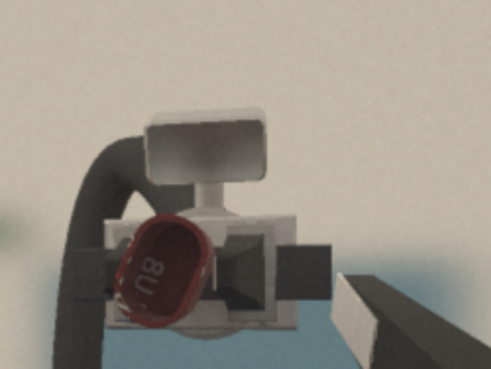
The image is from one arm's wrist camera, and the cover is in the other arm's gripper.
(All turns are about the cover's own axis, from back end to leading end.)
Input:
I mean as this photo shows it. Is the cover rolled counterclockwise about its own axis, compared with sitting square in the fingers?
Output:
no
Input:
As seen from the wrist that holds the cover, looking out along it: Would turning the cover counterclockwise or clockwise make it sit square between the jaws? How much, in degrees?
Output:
24° clockwise
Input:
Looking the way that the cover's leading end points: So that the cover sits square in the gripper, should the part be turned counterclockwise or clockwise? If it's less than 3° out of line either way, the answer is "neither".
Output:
clockwise
